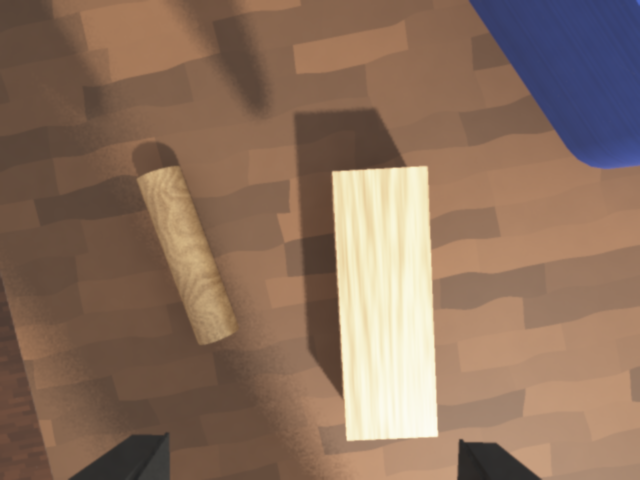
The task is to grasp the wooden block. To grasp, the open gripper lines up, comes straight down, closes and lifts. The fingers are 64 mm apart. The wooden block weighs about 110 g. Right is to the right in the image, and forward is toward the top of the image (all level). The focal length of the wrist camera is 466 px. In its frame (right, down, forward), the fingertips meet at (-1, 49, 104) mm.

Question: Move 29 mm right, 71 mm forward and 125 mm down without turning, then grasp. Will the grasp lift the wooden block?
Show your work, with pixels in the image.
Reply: Open fingertips: (312, 172) and (447, 174)
Their height above the table: 12 mm
Way in: clear.
The fingers overlap it by 28 mm from their tips.
Width at the pads: 39 mm
Once gripped, the pads press on it head-on.
Weight: about 110 g
Center of mass: (380, 297), 57 mm horizontally from the middle of where it's gripped
The pads can hold that.
Answer: Yes.

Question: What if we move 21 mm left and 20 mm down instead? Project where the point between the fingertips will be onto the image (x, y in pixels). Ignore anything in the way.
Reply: (235, 419)

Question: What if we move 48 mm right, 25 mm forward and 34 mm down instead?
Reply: (483, 314)

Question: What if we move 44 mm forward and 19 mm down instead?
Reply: (315, 255)
